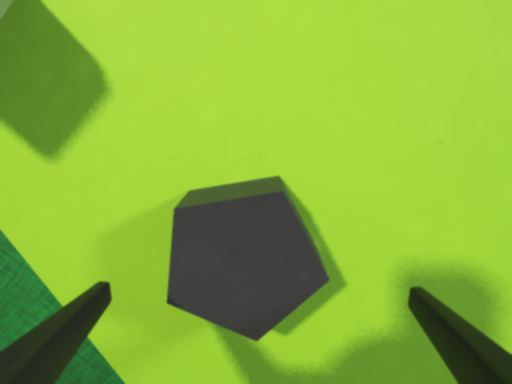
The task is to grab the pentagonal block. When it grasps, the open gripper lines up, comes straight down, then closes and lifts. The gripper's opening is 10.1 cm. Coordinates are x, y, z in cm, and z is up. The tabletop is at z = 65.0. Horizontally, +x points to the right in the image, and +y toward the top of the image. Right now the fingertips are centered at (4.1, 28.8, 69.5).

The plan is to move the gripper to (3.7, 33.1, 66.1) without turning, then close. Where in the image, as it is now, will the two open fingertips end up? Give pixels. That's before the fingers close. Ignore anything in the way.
(125, 149) and (375, 152)

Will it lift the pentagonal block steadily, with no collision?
No.

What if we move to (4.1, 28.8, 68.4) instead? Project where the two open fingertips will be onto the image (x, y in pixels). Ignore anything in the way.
(124, 274) and (395, 279)

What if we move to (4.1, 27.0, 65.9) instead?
(151, 280) and (368, 283)

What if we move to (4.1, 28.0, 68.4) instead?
(125, 293) and (393, 298)

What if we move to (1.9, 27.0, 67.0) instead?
(91, 294) and (324, 298)

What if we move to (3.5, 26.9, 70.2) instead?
(89, 351) and (393, 357)

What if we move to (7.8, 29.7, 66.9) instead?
(225, 237) and (473, 240)
